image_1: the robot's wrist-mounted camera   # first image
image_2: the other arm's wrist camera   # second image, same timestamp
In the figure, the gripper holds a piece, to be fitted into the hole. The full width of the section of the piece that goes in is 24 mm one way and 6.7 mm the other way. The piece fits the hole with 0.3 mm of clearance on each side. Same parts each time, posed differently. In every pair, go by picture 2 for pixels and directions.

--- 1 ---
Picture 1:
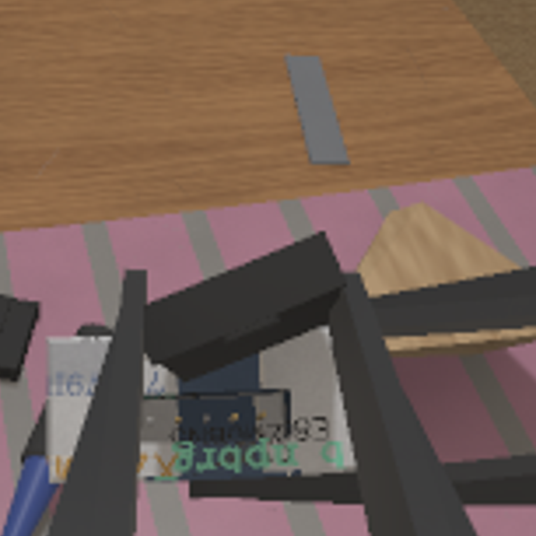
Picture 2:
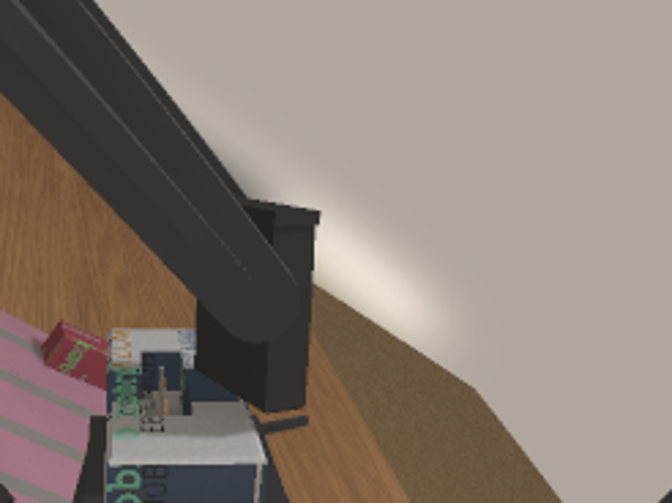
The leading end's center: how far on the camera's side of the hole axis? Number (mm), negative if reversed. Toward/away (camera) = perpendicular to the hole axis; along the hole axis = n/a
6

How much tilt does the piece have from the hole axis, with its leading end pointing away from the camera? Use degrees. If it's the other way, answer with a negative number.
-8

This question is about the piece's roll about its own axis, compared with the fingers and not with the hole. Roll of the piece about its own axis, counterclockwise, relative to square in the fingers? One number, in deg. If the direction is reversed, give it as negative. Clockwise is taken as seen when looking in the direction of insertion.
22

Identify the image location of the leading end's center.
(245, 388)

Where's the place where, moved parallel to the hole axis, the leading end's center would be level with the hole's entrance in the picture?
(245, 398)

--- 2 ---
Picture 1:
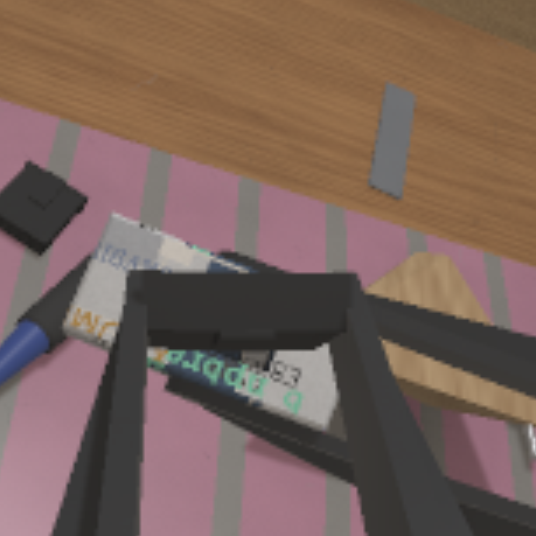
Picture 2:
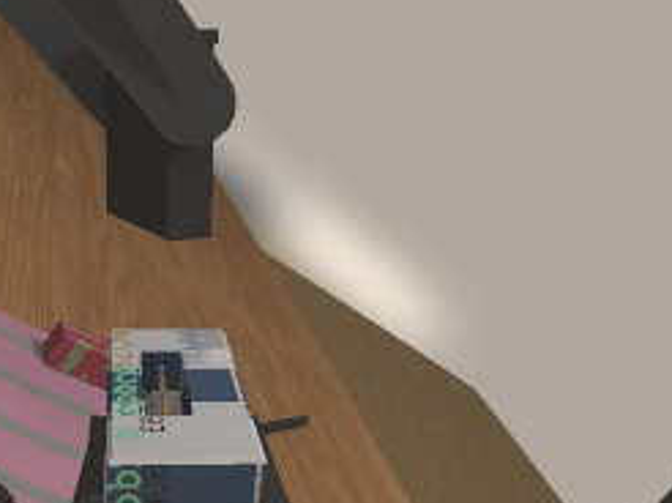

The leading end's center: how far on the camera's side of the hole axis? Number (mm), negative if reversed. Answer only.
2

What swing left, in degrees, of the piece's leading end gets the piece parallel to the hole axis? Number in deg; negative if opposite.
0

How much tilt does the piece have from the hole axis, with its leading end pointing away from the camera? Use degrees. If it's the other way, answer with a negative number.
-3

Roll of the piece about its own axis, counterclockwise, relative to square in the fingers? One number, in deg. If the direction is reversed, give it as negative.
0

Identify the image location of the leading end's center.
(154, 224)

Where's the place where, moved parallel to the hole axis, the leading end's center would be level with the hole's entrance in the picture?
(152, 384)
